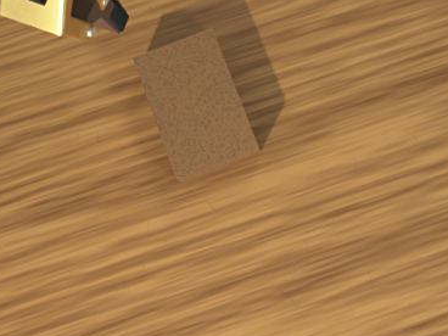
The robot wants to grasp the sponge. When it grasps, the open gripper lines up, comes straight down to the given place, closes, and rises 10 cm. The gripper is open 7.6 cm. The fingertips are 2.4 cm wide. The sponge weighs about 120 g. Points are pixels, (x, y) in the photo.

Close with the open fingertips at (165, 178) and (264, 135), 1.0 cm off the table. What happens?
It's held firmly, and lifts cleanly.
